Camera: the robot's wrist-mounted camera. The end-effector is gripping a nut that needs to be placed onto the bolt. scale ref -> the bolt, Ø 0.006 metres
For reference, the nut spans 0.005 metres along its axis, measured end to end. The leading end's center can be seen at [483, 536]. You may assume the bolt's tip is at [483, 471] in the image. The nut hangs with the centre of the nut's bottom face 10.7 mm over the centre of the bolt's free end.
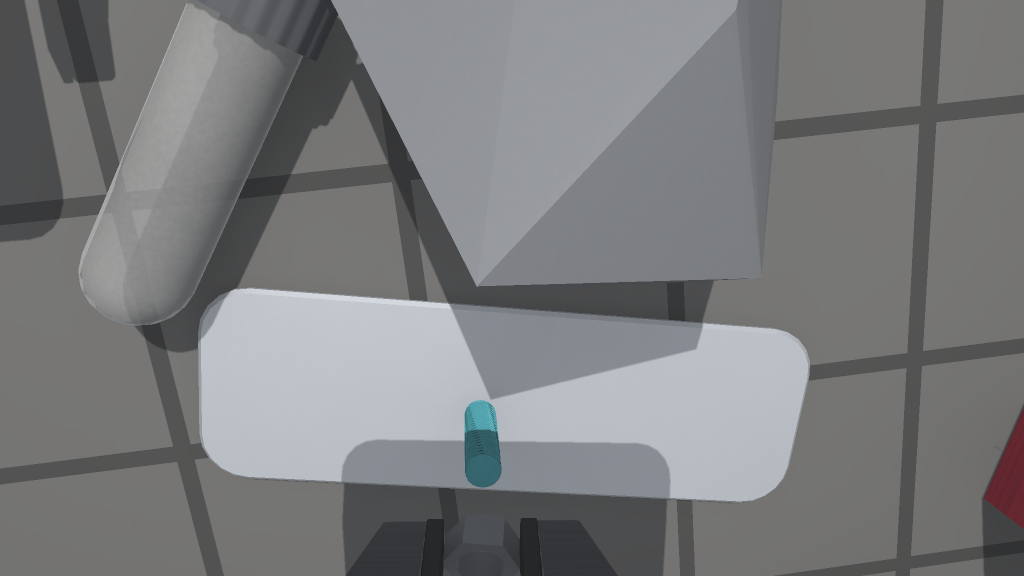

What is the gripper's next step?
Swing the nut's tail end 7 deg to the right and 16 deg toward the viewer, pivoting on its leading end. Shift the nut 4 mm toward the viewer. Then guide it straight on.

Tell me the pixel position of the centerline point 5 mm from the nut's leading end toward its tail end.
[480, 566]

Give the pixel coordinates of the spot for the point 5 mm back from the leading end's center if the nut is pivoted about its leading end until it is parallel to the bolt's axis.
[484, 558]

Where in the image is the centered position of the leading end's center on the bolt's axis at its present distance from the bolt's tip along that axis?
[485, 509]

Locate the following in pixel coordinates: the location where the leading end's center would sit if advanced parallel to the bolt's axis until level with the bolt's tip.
[481, 496]

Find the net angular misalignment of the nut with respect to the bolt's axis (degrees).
18
